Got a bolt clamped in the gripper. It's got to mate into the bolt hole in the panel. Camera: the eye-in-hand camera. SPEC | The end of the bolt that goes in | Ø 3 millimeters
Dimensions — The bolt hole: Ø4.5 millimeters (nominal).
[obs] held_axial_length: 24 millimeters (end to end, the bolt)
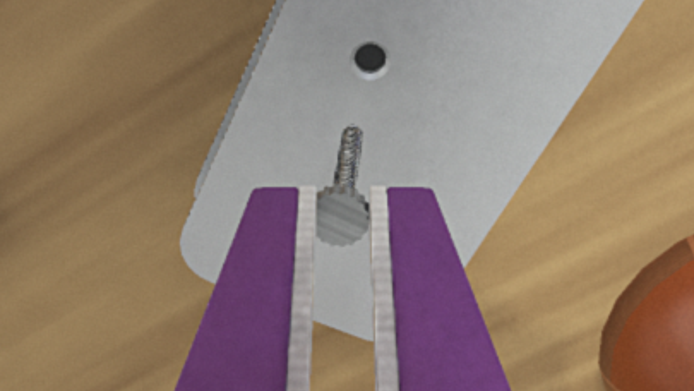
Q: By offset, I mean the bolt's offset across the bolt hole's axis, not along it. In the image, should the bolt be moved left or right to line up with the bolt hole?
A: Right

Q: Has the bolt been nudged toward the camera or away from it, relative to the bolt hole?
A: Away from it

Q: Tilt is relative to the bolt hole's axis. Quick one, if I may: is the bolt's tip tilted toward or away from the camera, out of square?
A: Away

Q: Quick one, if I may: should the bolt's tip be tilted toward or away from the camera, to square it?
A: Toward

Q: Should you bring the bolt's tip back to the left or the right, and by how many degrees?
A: The left, 3°

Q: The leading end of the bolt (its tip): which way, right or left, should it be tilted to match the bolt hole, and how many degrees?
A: Left, 3°

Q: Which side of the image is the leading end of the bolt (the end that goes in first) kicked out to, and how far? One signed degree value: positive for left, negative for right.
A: -3°
